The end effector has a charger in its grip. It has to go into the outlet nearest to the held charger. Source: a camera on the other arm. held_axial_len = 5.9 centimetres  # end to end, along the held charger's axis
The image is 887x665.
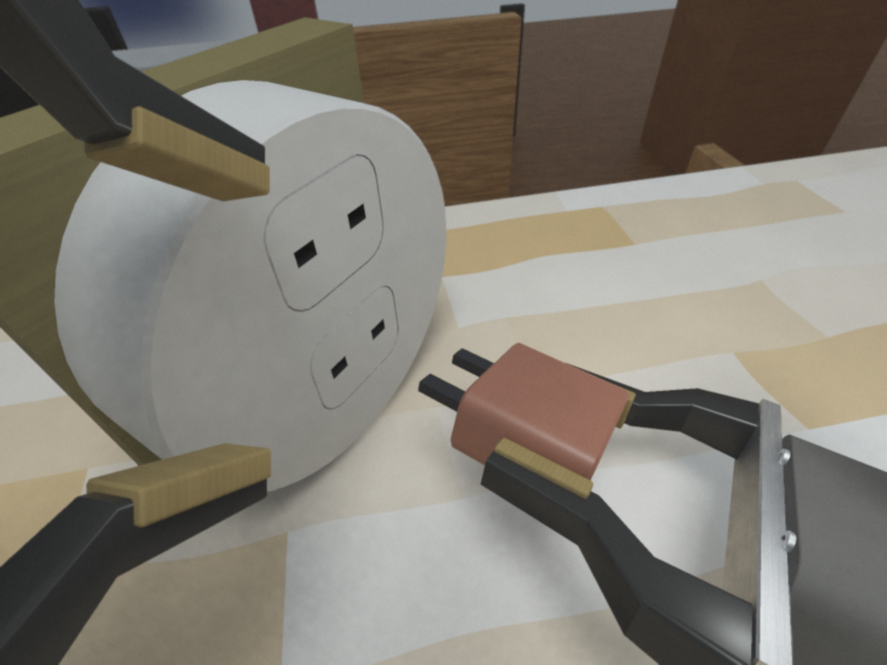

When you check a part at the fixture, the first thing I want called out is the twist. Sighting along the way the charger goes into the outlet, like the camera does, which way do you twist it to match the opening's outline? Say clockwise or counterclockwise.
counterclockwise

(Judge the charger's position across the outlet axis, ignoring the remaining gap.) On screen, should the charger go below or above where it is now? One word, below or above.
below

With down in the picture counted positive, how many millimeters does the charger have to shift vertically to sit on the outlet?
6.1 mm

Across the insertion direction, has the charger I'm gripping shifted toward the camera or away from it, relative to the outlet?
It has shifted away from the camera.

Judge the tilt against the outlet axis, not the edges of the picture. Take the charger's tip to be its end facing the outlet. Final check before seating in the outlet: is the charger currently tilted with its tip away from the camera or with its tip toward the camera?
It is tilted with its tip 2° toward the camera.
